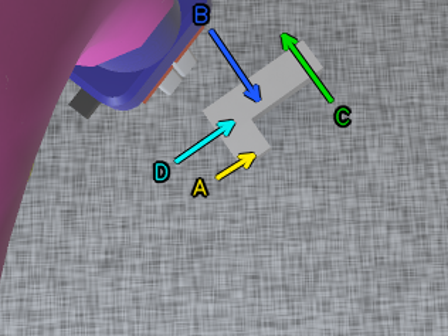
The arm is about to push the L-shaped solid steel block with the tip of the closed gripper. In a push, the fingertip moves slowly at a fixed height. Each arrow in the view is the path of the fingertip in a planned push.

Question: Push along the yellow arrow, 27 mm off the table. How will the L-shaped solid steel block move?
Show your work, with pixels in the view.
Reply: The push goes from (218, 177) to (252, 155).
In the view, it goes mostly right.
The center of mass is at (260, 103).
The push's line passes below the center of mass.
Pushing right, below the center of mass, turns it counterclockwise.
Answer: It slides, and turns counterclockwise by about 20° (seen from above).
